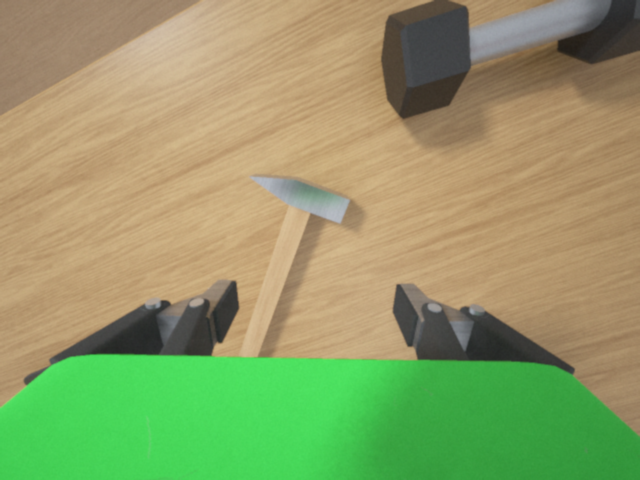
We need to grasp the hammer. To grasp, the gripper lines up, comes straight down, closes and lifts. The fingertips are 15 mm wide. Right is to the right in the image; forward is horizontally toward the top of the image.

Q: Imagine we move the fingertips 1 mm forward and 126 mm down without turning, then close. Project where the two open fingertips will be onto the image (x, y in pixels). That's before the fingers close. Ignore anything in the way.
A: (280, 215) and (355, 217)

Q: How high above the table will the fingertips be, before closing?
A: 32 mm

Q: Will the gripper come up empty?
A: Yes

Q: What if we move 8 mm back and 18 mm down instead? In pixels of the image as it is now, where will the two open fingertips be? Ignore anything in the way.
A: (250, 287) and (382, 290)

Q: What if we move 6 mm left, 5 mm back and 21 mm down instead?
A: (239, 279) and (369, 282)

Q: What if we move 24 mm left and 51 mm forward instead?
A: (155, 174) and (342, 179)

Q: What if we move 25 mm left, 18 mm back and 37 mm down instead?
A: (219, 285) and (332, 287)

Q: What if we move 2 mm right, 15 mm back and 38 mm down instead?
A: (264, 279) and (377, 282)

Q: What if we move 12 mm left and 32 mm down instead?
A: (234, 262) and (357, 265)

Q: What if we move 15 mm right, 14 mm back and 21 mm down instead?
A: (280, 295) and (407, 297)

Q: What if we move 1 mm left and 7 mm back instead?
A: (237, 306) and (389, 309)
